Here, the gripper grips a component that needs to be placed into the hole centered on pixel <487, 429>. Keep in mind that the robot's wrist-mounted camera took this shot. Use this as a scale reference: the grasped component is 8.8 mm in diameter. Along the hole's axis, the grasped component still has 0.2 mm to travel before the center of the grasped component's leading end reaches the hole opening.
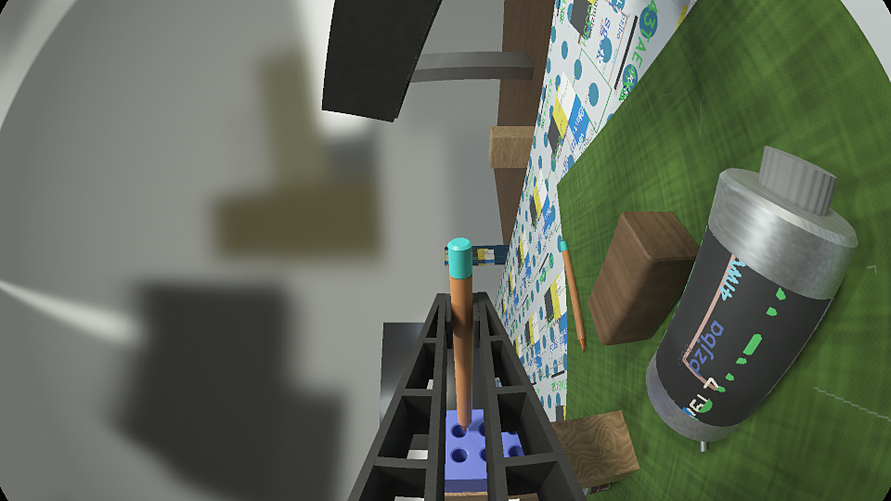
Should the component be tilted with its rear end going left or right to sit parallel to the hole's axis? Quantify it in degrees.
0°
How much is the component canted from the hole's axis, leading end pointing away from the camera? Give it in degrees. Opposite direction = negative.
-3
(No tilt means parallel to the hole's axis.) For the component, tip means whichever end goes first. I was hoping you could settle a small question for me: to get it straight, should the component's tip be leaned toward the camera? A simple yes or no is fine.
No
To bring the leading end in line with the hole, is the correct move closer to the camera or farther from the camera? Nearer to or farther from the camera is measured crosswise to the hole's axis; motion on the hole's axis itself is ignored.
farther
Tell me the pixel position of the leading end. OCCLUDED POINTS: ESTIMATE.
x=465, y=431
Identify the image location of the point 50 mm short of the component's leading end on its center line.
x=464, y=389
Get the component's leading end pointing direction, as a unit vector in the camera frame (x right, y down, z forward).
[0.06, 0.87, 0.49]
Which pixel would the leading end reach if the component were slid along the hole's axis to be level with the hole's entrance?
x=465, y=431
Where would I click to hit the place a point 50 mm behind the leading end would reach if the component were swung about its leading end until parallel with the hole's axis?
x=464, y=393
